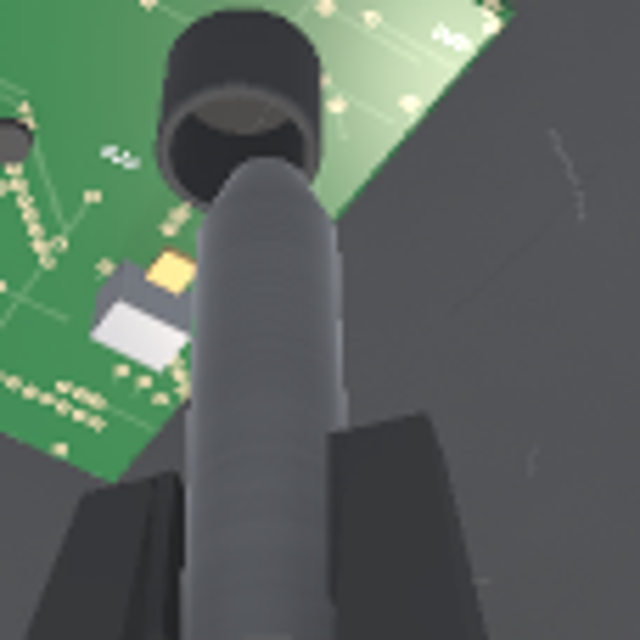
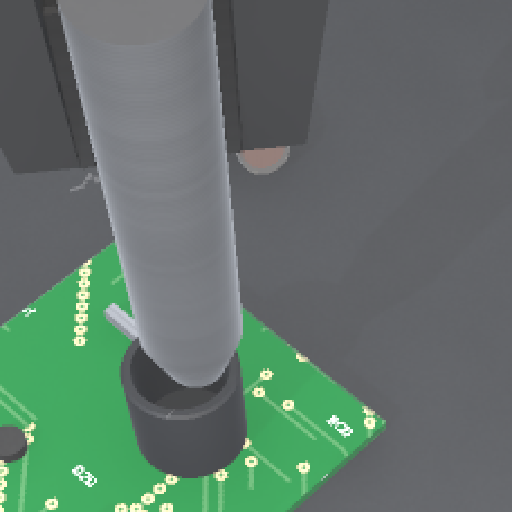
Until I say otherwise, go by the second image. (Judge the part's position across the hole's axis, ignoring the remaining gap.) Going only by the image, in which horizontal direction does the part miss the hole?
Rightward

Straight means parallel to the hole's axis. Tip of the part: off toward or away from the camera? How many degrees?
Away, 4.7°

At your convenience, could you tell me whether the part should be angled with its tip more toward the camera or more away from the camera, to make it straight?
Toward

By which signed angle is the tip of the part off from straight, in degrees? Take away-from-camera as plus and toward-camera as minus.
+4.7°

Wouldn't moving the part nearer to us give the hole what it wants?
No

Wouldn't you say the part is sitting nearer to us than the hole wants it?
Yes

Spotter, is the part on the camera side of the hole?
Yes
